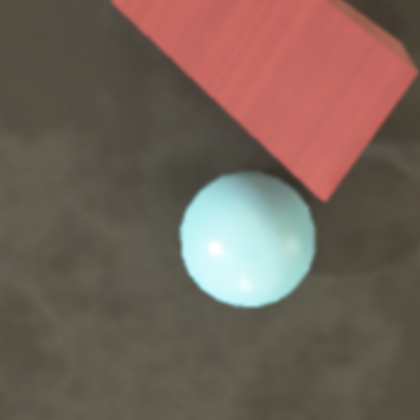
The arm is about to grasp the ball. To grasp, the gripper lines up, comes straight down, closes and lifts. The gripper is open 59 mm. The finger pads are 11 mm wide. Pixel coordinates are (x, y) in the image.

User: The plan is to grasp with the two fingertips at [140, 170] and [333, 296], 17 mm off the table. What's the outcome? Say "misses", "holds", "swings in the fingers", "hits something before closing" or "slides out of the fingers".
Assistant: holds
